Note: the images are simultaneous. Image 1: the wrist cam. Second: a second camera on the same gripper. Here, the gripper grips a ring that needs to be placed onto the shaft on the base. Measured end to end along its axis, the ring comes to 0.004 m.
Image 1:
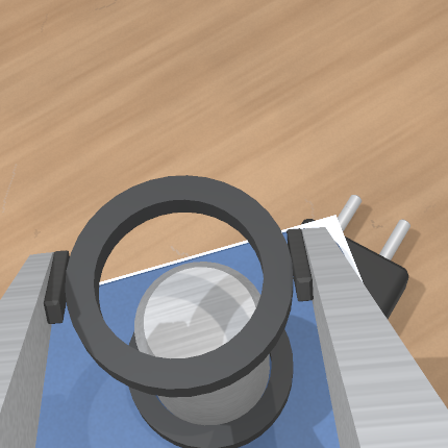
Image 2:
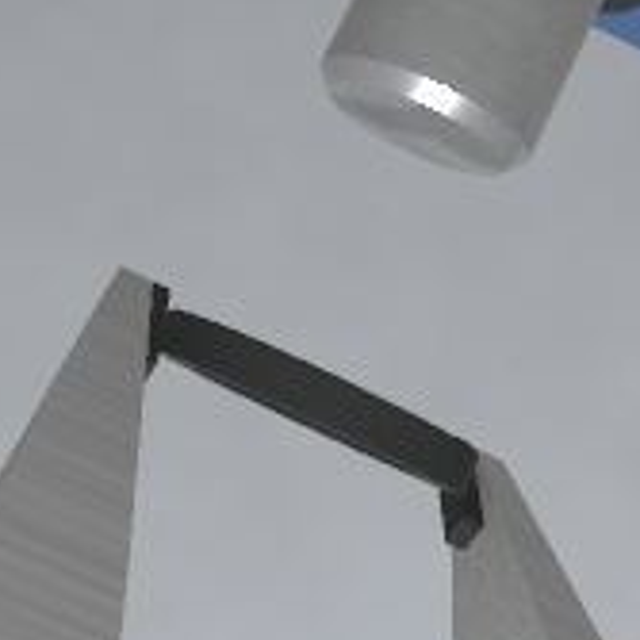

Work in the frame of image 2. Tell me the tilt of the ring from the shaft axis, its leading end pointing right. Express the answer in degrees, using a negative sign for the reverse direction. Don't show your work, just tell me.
0

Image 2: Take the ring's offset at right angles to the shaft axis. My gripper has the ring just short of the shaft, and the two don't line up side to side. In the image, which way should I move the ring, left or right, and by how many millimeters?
Left, 2.6 mm

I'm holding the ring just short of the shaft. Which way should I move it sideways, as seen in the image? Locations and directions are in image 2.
Left.

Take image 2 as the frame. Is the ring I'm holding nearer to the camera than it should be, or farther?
It's nearer than it should be.

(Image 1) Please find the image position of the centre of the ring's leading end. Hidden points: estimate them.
(180, 286)

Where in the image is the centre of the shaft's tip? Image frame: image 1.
(200, 320)

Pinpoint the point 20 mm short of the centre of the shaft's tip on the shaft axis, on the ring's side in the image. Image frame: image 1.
(191, 279)

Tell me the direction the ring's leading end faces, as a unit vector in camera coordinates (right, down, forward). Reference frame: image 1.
[0.10, 0.52, 0.85]

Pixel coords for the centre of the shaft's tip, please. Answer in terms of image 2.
(415, 130)

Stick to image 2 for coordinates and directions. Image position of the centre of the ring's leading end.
(323, 381)

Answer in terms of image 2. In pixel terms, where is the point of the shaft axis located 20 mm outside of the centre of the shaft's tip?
(337, 293)

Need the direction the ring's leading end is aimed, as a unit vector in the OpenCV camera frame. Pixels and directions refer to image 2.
[0.43, -0.89, 0.17]

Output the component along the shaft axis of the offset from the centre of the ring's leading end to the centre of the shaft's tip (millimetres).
29.5 mm

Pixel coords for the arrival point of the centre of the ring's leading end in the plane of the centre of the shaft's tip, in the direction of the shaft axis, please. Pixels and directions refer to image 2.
(442, 130)

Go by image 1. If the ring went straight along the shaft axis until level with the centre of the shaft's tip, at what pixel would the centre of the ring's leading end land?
(195, 346)
